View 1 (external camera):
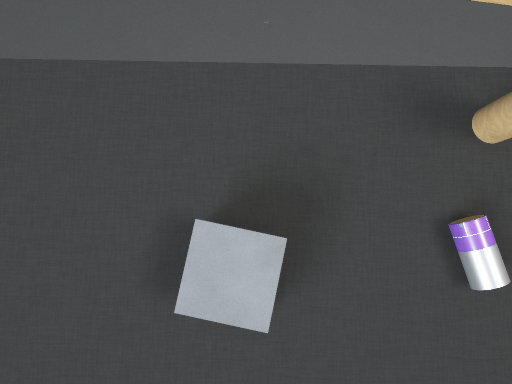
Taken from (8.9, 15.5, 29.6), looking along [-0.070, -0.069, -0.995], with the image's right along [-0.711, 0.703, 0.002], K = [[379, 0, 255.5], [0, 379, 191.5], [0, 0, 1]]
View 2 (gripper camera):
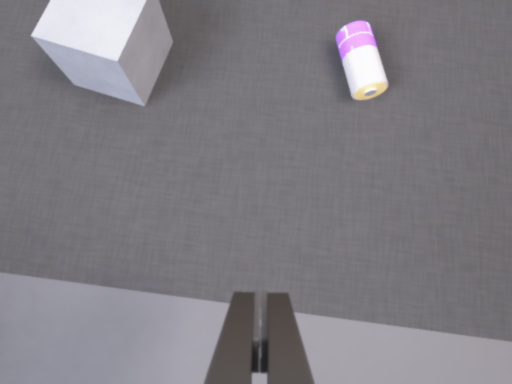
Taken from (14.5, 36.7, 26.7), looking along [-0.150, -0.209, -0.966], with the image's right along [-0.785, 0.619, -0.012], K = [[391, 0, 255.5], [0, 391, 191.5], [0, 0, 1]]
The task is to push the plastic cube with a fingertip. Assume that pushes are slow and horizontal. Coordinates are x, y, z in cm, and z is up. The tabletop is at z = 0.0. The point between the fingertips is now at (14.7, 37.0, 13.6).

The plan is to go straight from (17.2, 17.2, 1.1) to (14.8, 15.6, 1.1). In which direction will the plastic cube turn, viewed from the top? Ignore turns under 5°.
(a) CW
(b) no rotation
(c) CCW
a
